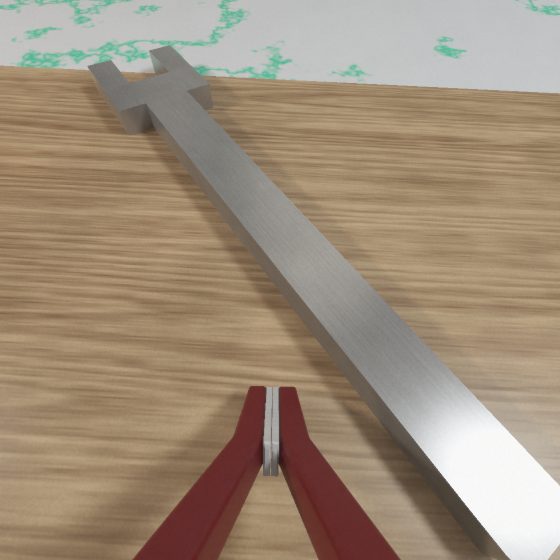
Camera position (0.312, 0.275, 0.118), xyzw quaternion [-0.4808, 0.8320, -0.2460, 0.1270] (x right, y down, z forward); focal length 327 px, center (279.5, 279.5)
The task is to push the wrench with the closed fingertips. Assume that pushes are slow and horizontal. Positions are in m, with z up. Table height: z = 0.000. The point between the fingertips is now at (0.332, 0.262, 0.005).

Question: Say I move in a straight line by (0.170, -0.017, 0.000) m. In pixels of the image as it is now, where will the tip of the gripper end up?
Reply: (151, 119)

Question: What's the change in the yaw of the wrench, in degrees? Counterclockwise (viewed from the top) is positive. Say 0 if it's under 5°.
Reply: 0
